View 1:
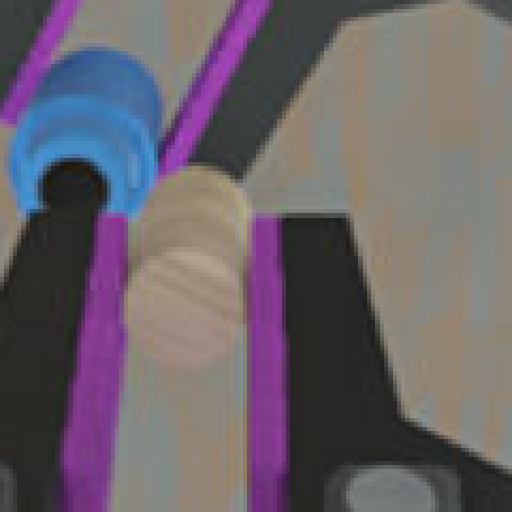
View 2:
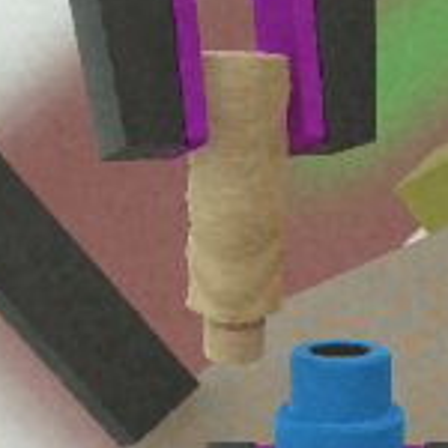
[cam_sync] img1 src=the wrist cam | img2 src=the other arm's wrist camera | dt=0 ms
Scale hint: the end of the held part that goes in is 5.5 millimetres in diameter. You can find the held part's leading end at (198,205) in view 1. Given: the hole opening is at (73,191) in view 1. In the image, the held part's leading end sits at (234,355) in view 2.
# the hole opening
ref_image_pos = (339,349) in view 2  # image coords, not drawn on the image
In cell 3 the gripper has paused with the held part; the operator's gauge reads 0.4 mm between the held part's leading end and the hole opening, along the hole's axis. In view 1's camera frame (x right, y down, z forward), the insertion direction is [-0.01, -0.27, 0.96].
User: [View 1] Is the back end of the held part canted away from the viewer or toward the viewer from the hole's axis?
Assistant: Toward

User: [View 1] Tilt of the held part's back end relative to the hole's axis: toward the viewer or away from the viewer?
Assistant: Toward

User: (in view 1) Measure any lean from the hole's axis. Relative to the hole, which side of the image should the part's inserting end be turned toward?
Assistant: Left

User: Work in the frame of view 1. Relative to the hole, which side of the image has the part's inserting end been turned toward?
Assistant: Right
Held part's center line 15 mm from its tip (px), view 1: (191,256)
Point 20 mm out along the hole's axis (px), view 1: (45,283)
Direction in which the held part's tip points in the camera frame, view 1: [0.00, -0.18, 0.98]
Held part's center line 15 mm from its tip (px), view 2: (237,196)
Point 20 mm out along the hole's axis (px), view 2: (339,141)
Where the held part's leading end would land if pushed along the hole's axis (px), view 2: (234,359)
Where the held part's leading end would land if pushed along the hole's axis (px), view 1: (199,204)

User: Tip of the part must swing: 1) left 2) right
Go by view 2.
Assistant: 2

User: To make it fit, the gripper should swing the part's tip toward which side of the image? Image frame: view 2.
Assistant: Right

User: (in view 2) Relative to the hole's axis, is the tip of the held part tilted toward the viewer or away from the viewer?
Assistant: Away
